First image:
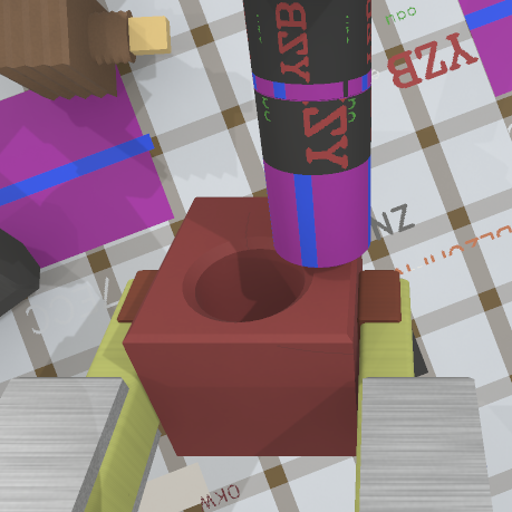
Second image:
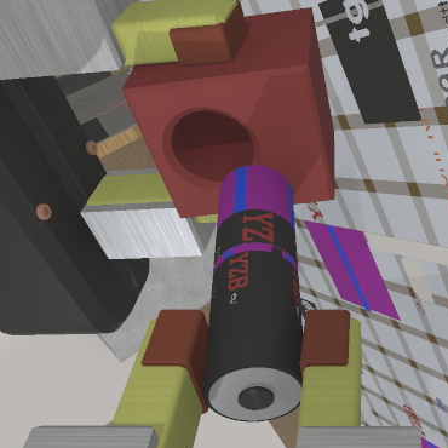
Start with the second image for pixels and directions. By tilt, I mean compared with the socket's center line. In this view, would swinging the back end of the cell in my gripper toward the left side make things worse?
No
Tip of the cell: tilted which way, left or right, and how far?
5° to the left
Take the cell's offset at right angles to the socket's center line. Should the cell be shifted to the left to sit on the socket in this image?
Yes
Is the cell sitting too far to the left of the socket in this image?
No
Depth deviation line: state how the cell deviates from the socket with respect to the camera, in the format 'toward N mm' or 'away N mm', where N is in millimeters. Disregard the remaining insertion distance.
away 9.3 mm
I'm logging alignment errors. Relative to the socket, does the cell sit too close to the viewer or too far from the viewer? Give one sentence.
It sits too far from the viewer.
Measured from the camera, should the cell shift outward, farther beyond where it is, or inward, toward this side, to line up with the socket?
Inward
